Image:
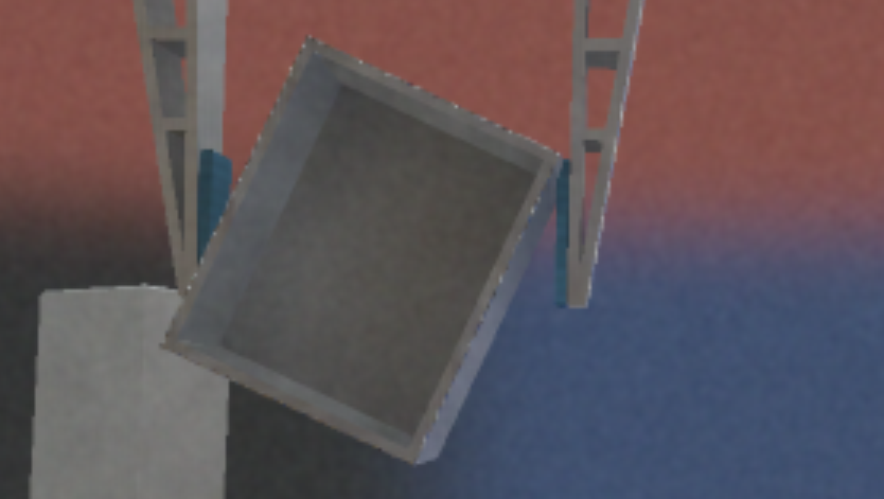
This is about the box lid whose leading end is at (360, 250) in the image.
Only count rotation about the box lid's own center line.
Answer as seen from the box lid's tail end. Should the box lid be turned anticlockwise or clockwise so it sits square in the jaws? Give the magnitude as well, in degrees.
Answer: Clockwise, 24°

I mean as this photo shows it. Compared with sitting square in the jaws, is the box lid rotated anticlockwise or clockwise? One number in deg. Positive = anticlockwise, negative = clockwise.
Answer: -24
